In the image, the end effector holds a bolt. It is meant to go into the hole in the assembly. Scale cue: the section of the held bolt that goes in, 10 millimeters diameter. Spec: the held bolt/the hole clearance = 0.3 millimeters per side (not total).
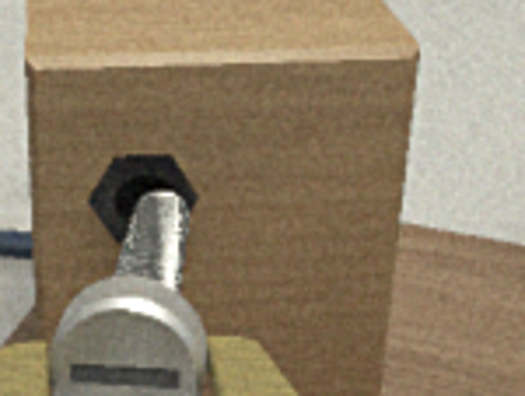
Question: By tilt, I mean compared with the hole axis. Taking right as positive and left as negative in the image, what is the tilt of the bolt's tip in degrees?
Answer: 7°

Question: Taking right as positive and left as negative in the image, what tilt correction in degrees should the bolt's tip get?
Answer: -7°

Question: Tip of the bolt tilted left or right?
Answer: Right

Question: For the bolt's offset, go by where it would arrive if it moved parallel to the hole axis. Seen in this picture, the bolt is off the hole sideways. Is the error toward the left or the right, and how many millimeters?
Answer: Toward the right, 3 mm

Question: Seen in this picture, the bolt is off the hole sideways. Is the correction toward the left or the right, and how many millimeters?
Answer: Toward the left, 3 mm

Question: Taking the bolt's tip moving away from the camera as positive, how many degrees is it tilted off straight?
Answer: 15°

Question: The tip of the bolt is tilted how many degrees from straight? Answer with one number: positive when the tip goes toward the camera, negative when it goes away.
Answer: -15°

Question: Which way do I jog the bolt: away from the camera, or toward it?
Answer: toward
